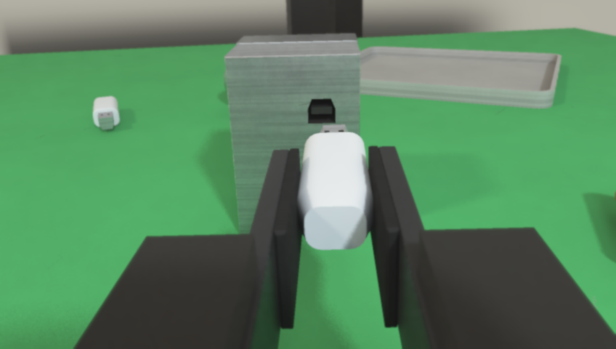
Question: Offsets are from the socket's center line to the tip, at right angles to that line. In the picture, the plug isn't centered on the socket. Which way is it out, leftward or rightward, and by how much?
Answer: Rightward, 3.6 mm
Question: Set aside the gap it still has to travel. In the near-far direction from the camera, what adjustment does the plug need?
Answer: Move it farther from the camera.
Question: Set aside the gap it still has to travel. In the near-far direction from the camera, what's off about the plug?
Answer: It's too near the camera.
